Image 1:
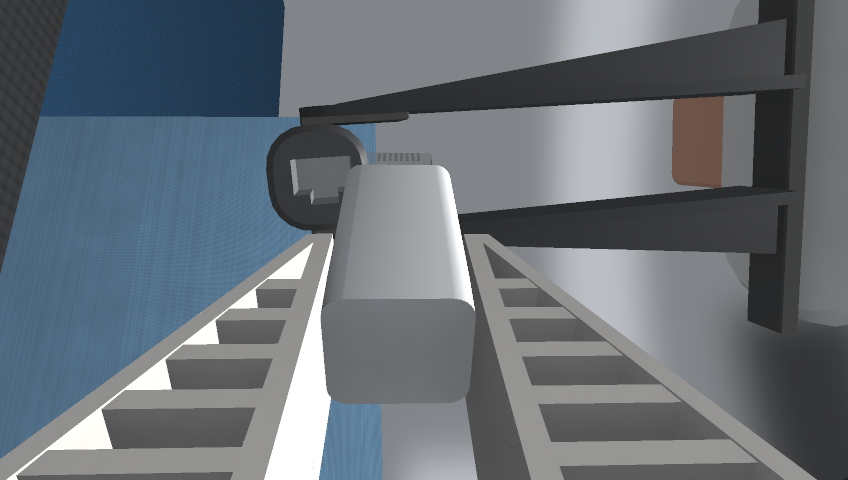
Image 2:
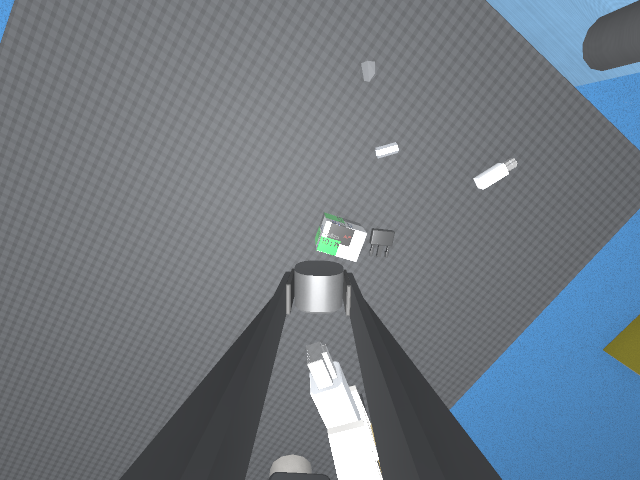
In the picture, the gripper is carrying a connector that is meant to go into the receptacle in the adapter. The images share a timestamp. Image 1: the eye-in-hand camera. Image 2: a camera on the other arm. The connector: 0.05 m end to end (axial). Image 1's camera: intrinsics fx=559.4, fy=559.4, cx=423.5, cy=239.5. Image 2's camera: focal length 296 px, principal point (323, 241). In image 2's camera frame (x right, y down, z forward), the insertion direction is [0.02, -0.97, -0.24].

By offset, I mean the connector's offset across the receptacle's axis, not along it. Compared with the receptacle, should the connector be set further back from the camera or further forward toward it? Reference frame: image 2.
Further back
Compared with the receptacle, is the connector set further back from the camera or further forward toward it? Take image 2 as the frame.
Further forward
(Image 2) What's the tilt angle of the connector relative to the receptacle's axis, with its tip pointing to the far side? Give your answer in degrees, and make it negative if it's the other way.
-8
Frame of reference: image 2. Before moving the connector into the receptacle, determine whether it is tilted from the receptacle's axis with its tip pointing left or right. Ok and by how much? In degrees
20° left
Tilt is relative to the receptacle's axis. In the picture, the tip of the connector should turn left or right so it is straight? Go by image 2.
right
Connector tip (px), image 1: (398, 169)
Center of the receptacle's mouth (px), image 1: (322, 175)
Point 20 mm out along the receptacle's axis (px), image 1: (320, 181)
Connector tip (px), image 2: (313, 352)
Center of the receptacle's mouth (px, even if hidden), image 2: (317, 305)
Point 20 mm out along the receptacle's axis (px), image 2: (316, 343)
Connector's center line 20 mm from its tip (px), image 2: (328, 385)
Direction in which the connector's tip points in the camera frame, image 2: [-0.32, -0.88, -0.35]
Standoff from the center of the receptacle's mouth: 15 mm
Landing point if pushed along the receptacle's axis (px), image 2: (314, 320)
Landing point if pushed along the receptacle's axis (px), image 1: (390, 166)
